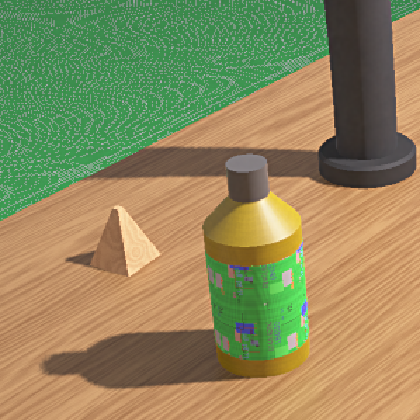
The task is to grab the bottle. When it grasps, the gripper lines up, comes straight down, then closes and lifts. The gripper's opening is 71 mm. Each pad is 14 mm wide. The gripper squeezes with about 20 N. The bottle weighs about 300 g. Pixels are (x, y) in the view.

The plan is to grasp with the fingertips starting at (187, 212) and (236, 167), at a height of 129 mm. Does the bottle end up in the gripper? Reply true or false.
false
